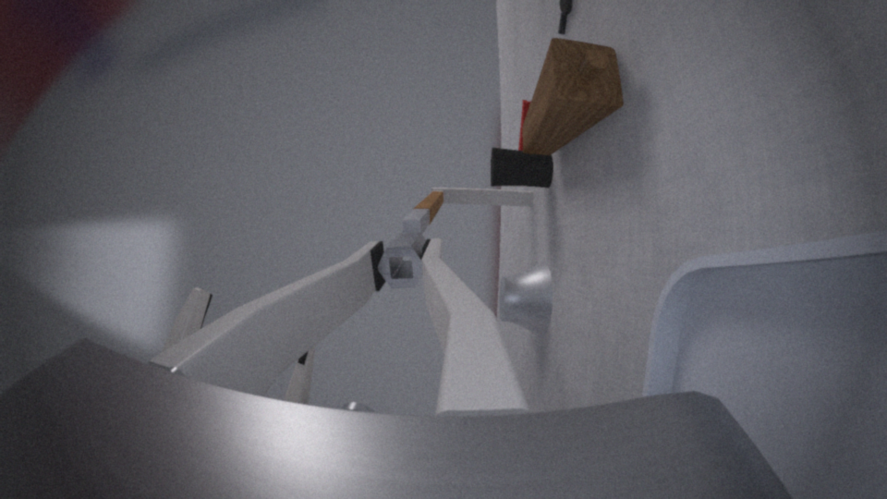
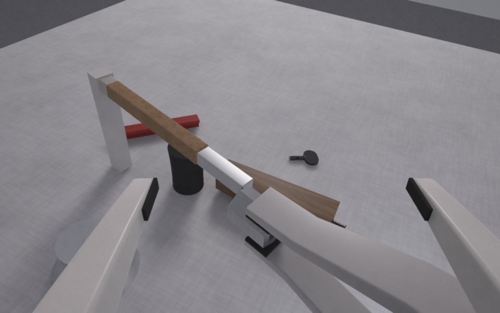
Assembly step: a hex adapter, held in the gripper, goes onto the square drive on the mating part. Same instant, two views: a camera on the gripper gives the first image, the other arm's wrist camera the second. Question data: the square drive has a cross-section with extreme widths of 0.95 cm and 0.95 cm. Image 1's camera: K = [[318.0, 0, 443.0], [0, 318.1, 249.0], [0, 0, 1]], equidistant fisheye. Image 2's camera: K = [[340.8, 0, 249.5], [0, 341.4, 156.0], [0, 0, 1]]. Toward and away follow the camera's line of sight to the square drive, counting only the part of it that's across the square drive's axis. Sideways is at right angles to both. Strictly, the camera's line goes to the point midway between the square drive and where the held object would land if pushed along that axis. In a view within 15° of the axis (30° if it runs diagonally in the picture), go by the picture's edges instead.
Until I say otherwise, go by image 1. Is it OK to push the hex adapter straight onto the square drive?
No. Turn the hex adapter 5° clockwise, as seen from its back end. Move the hex adapter 0.7 mm left and 10.1 mm up in the image. Then slide it straight on.
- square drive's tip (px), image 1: (410, 229)
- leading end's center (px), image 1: (411, 250)
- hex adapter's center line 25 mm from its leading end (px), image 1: (401, 267)
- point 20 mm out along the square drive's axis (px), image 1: (402, 239)
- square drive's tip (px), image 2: (247, 188)
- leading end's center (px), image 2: (239, 202)
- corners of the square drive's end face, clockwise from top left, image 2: (243, 187), (253, 180), (251, 189), (242, 197)
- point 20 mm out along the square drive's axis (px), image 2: (274, 208)
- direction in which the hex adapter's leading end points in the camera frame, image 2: [-0.73, -0.50, 0.46]
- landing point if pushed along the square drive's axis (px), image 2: (235, 199)
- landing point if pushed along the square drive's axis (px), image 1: (412, 249)
